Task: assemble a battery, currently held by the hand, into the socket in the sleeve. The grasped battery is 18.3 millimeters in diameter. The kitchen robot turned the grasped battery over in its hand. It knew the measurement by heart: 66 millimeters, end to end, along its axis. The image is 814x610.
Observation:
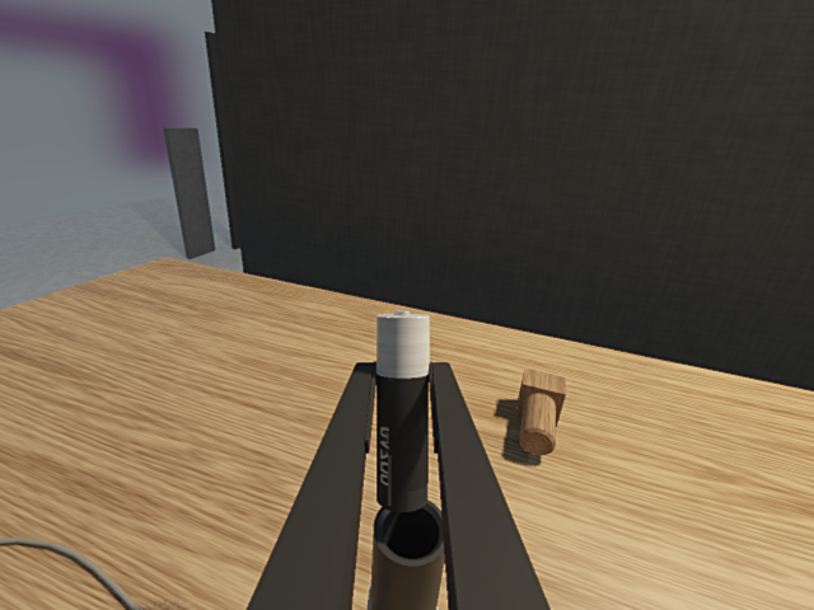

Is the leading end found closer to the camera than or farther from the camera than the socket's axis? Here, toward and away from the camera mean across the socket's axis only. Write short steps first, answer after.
Leading end at (402, 498), socket at (411, 527)
Gap along the axis ≈ 8.4 mm
Pushed straight in, it lands at (400, 515)
Its miss has a component of 11.1 px farther from the camera
Scale that way ≈ 2.57 px/mm
Offset = 11.1 / 2.57 = 4.3 mm
So: farther

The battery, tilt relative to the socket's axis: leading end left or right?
right

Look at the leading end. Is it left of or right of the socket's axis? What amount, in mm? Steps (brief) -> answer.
Leading end at (402, 498), socket at (411, 527)
Gap along the axis ≈ 8.4 mm
Pushed straight in, it lands at (400, 515)
Its miss has a component of 11.4 px left
Scale that way ≈ 2.81 px/mm
Offset = 11.4 / 2.81 = 4.1 mm
So: left, 4.1 mm

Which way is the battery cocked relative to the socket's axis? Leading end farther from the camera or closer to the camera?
closer

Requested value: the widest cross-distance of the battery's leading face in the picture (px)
52 px

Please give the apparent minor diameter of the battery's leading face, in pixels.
27 px

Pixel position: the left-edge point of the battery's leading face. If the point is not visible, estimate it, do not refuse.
(376, 498)

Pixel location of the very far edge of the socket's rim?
(413, 502)

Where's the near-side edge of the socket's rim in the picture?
(408, 556)

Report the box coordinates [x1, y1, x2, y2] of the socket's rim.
[382, 502, 439, 556]

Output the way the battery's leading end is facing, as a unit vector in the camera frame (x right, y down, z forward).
[0.00, 1.00, 0.03]

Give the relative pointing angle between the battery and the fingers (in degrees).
119 deg

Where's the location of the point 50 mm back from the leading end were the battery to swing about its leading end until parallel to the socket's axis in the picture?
(412, 382)
